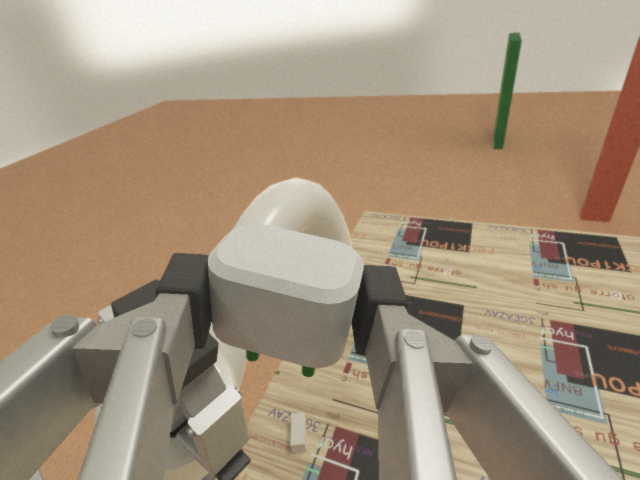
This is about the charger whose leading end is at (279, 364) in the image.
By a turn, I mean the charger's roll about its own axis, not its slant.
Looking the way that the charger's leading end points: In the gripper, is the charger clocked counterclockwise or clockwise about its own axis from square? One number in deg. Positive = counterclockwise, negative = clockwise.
-15.8
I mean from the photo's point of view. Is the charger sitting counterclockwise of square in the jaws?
no
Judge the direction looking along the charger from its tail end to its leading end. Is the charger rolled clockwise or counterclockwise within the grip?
clockwise
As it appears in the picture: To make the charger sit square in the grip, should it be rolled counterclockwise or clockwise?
counterclockwise
